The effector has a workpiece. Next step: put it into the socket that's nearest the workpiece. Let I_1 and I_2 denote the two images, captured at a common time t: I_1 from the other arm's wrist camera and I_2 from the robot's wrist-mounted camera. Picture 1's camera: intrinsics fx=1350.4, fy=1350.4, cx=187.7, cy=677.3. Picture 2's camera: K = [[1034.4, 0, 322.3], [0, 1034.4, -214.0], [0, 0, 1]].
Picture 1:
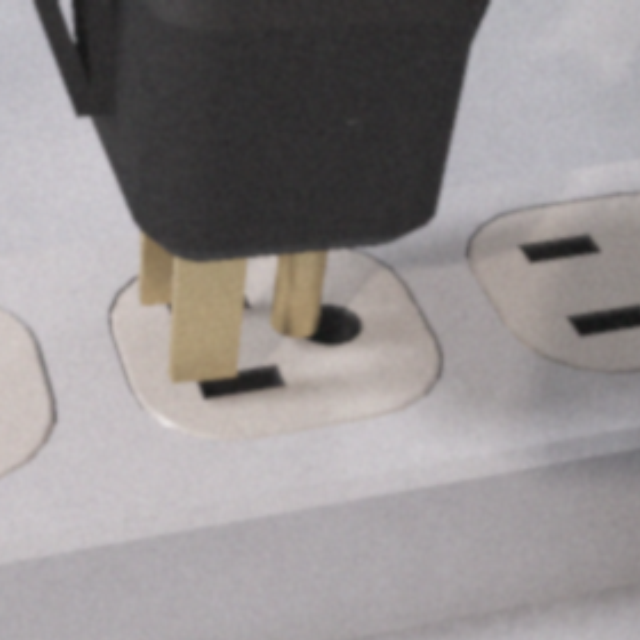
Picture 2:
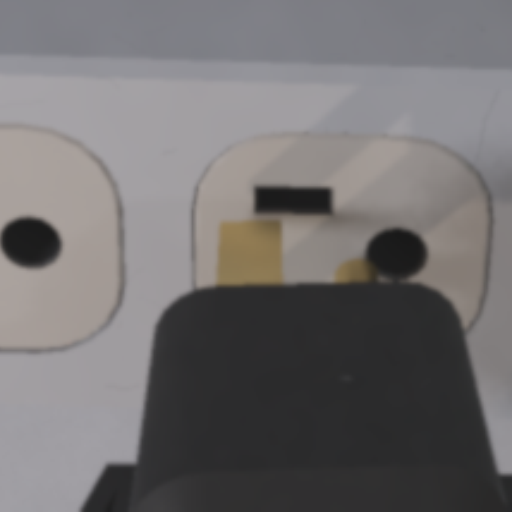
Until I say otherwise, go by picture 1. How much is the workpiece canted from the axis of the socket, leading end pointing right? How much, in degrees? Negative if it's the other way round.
-3
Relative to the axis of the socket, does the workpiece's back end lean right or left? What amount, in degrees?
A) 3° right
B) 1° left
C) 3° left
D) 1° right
A
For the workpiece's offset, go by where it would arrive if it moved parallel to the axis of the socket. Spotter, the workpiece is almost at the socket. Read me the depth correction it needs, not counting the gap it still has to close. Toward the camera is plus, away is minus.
-2.6 mm
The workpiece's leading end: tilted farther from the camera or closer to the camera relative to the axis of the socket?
Closer
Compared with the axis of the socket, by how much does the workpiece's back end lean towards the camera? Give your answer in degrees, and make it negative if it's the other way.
-3
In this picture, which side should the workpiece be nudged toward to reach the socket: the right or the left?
It should be nudged toward the right.
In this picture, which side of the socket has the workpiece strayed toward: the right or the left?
It has strayed toward the left.
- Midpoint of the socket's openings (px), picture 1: [273, 333]
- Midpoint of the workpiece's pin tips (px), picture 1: [236, 333]
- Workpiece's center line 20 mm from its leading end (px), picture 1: [254, 139]
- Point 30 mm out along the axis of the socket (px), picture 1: [289, 38]
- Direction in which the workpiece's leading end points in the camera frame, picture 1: [-0.05, 0.65, 0.76]
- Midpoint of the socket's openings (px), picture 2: [341, 252]
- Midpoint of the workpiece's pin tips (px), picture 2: [299, 275]
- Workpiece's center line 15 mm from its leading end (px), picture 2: [305, 393]
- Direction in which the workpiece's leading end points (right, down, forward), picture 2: [-0.05, -0.25, 0.97]
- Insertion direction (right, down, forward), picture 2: [0.01, -0.28, 0.96]
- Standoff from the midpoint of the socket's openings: 1.9 mm
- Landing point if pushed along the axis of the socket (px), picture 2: [300, 262]
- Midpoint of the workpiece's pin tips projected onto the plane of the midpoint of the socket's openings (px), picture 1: [235, 349]
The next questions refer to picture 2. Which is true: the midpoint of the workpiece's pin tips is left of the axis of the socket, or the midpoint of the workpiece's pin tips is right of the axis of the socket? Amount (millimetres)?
4.3 mm left
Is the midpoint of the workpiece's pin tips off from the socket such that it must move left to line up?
No
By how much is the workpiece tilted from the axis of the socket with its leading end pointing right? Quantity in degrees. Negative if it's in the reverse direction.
-4
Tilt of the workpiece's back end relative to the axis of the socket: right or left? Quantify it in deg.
4° right
